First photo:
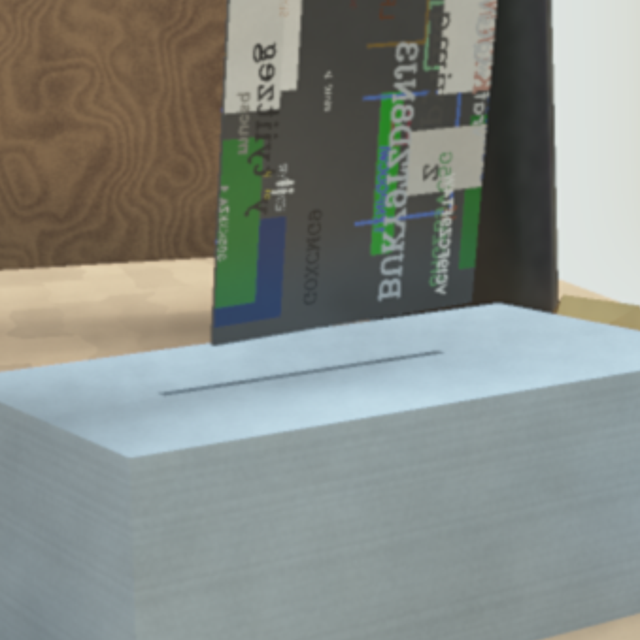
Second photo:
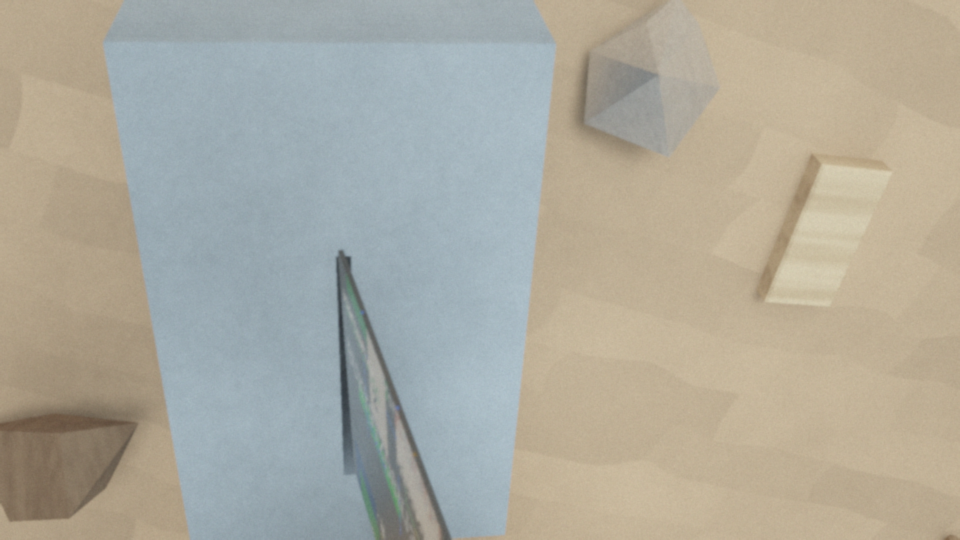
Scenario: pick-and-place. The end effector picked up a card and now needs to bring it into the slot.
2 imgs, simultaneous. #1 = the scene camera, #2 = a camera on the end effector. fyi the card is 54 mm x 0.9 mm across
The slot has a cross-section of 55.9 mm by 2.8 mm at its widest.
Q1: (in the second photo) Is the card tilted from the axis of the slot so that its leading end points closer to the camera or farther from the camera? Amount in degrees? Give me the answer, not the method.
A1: 0.9° closer
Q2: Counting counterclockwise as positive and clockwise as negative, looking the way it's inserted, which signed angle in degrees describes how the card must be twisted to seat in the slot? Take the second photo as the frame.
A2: -2.0°
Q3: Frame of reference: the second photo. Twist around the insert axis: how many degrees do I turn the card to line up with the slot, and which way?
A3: 2.0°, clockwise
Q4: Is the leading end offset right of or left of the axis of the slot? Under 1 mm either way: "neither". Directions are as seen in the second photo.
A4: neither
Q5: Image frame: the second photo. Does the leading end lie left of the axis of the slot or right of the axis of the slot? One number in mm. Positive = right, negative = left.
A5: +0.4
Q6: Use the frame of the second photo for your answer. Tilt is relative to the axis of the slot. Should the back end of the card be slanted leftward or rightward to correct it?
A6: It should be slanted leftward.
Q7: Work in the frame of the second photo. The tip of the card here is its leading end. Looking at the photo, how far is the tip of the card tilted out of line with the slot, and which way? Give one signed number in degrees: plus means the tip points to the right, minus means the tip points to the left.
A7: -11.0°
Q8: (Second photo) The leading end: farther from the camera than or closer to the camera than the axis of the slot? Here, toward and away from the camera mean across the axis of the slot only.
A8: closer
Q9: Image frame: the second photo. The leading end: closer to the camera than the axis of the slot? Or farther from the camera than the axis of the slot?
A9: closer
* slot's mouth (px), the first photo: (307, 372)
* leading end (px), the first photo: (347, 322)
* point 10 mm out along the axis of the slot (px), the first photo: (306, 313)
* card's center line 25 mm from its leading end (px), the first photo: (356, 182)
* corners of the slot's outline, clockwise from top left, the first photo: (156, 393), (437, 350), (446, 352), (164, 395)
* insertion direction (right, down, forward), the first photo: [0.03, 1.00, 0.05]
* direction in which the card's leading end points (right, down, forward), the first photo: [-0.06, 0.97, 0.22]
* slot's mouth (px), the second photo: (347, 374)
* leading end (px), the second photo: (349, 369)
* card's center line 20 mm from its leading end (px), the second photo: (374, 445)
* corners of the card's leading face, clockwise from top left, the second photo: (338, 256), (343, 255), (358, 463), (354, 464)
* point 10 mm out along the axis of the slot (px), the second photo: (348, 409)
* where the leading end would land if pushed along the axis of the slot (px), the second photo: (348, 343)
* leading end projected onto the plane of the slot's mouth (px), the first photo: (348, 366)
